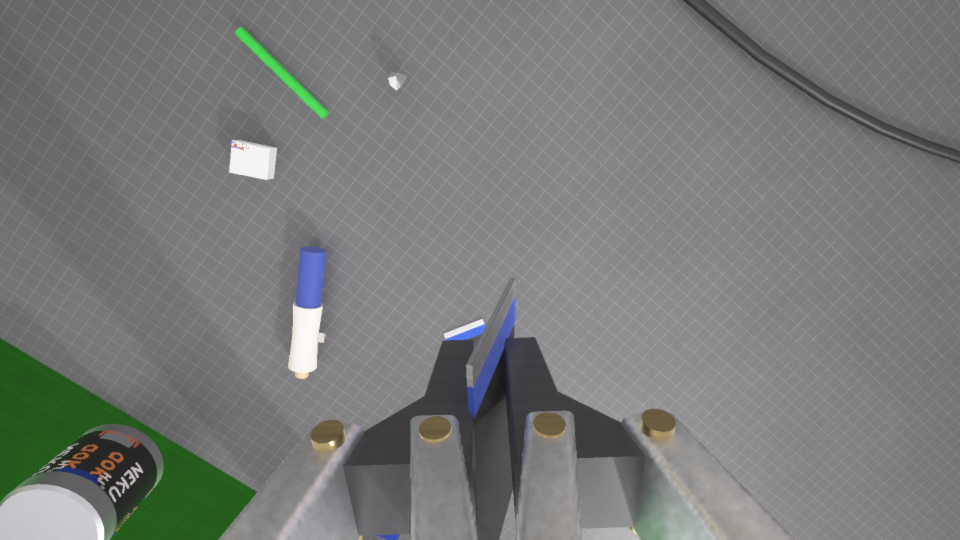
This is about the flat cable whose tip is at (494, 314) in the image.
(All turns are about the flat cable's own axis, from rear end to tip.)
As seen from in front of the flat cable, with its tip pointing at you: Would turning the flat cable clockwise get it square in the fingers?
No
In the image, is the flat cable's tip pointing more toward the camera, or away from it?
Toward
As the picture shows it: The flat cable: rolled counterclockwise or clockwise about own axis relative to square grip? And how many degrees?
Clockwise, 17°
